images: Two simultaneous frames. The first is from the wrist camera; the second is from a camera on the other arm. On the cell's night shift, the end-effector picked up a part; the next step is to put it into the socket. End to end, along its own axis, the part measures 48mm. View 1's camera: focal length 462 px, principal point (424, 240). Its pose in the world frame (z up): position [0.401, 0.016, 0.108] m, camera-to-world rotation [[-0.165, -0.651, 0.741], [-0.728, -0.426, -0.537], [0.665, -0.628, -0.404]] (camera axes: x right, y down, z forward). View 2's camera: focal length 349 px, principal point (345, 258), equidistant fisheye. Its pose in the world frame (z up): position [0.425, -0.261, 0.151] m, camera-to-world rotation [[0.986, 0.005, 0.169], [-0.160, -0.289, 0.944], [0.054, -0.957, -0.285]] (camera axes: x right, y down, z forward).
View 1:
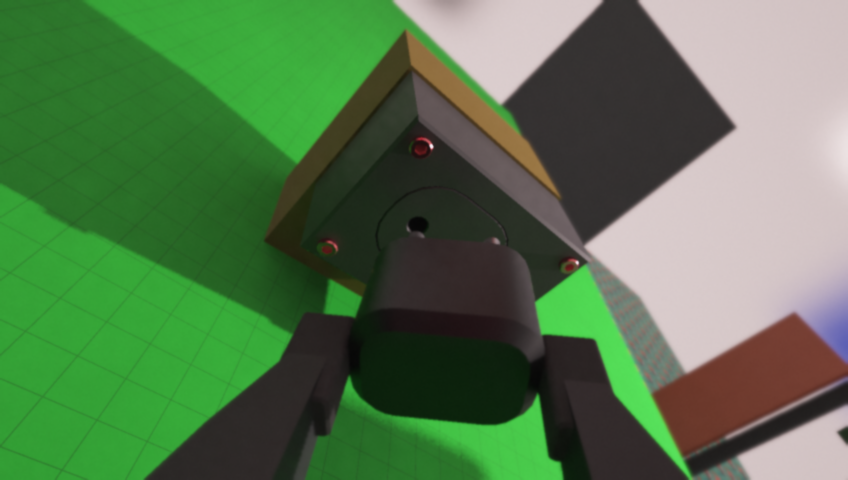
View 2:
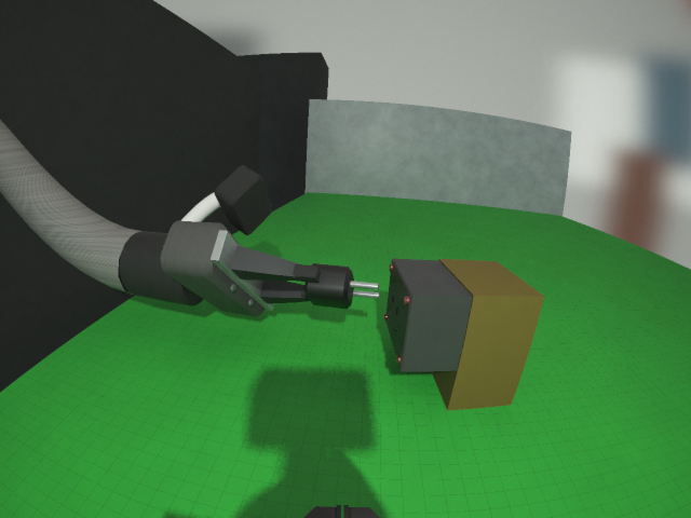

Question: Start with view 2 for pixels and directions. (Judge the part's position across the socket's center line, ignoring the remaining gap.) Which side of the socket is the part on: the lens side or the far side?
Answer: the far side
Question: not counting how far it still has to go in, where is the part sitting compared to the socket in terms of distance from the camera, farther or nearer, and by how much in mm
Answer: farther, 1.4 mm
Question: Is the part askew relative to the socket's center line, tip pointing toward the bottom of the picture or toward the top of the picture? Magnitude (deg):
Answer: 4 deg down
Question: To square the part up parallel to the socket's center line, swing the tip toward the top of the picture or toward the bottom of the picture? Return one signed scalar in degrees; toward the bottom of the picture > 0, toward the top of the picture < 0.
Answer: -4
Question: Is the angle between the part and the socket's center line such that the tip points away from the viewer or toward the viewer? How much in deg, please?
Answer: 11 deg toward
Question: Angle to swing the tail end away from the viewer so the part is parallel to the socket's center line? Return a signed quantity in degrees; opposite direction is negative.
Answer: -11
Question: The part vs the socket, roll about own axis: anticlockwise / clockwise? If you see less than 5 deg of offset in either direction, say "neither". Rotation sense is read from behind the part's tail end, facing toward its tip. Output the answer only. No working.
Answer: anticlockwise
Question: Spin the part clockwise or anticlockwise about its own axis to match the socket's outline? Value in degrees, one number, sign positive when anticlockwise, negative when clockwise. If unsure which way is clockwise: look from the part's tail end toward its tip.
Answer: -40
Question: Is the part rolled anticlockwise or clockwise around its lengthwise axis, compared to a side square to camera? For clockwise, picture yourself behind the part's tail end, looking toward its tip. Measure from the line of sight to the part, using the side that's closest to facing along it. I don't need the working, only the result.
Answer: anticlockwise
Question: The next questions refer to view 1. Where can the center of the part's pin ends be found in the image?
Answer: (453, 240)
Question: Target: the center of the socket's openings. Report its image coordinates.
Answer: (443, 243)
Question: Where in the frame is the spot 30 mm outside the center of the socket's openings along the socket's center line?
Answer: (455, 320)
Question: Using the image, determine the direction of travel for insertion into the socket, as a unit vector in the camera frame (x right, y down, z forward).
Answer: [-0.07, -0.59, 0.81]
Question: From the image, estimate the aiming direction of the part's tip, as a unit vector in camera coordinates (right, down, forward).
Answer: [0.09, -0.48, 0.87]
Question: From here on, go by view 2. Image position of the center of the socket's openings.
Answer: (394, 304)
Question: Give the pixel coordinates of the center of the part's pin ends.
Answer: (379, 291)
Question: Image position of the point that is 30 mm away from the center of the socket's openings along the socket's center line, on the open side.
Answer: (350, 303)
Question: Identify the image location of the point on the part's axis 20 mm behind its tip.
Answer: (349, 288)
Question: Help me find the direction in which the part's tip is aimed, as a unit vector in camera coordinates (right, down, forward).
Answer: [0.98, 0.09, -0.16]
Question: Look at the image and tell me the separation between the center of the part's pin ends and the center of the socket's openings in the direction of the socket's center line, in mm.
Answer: 10.7
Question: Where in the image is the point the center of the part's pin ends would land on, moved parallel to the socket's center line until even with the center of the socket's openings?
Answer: (394, 292)
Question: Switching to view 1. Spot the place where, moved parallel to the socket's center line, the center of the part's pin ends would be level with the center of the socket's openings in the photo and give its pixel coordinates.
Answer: (449, 217)
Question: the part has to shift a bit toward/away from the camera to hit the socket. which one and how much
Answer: away, 8.2 mm
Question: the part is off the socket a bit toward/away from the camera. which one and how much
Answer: toward, 8.2 mm
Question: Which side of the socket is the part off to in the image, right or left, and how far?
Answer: Right, 2.9 mm
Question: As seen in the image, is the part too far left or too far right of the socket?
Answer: Too far right
